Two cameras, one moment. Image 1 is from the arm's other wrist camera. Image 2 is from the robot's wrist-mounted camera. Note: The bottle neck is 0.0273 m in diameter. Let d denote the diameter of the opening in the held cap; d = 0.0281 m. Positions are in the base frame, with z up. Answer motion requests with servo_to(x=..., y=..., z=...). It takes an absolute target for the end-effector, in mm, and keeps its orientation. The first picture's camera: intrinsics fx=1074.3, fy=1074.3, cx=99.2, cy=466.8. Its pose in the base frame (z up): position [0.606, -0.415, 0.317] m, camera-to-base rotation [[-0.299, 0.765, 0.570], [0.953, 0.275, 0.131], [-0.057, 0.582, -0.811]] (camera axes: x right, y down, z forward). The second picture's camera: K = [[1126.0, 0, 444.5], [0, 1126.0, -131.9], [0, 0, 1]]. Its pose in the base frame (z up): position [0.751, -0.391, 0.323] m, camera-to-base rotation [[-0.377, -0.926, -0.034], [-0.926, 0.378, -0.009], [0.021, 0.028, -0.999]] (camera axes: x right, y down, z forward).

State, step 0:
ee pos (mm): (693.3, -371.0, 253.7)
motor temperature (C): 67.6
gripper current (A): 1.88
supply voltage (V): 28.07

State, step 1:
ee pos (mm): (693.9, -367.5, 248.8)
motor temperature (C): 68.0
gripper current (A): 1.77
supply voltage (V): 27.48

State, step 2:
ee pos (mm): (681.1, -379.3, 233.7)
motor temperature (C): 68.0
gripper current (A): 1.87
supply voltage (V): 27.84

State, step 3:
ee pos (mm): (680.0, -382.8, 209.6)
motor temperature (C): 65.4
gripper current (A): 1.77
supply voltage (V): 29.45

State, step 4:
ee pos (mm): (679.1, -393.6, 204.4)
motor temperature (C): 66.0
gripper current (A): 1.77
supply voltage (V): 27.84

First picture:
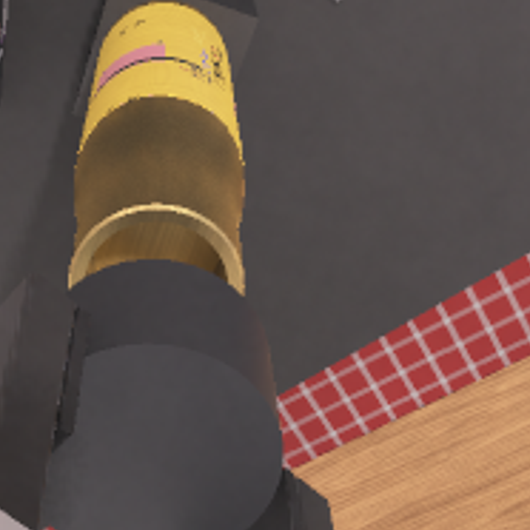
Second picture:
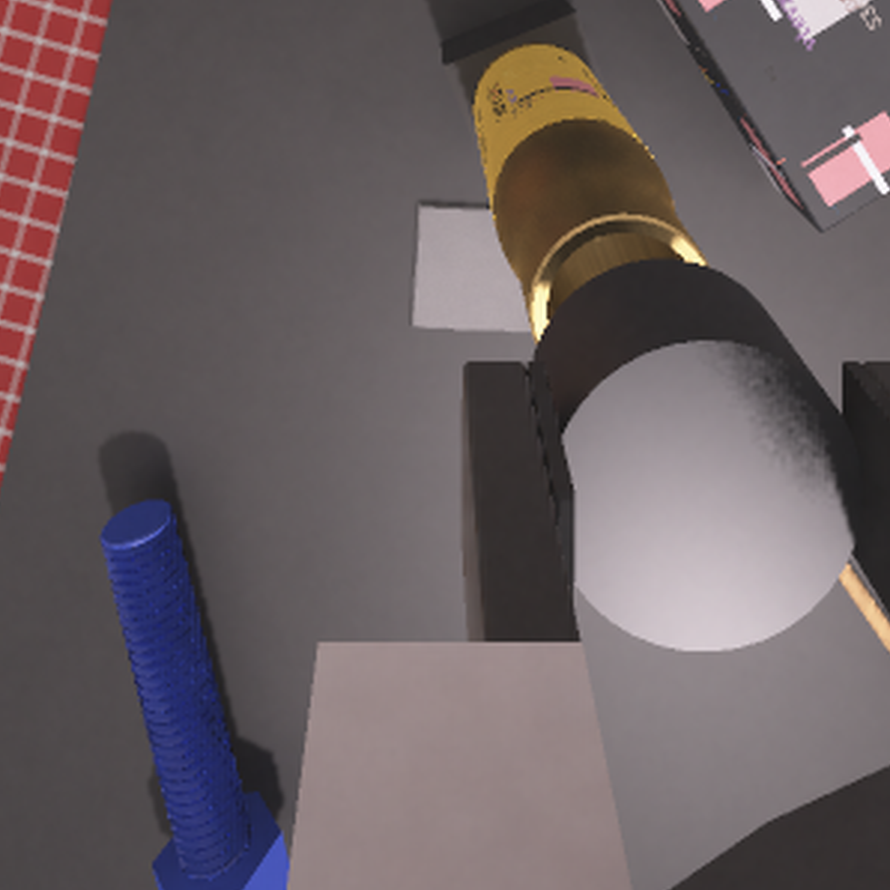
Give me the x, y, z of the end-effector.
(679.1, -393.6, 204.4)
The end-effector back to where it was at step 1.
servo_to(x=693.9, y=-367.5, z=248.8)
